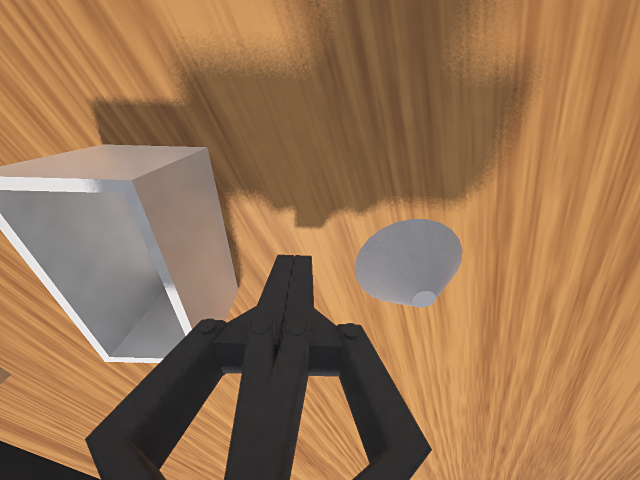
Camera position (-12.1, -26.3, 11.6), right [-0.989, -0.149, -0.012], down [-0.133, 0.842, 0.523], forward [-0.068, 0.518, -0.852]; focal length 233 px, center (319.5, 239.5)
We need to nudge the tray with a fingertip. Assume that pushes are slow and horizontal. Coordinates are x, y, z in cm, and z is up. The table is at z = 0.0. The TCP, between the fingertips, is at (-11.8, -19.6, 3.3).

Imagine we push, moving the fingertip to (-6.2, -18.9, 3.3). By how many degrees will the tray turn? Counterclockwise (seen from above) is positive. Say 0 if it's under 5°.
0

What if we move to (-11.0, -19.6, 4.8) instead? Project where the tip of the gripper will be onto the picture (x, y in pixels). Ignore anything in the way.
(270, 289)

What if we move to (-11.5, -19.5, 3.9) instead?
(284, 277)

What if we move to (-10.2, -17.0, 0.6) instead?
(268, 269)

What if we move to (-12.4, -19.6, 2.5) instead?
(308, 259)
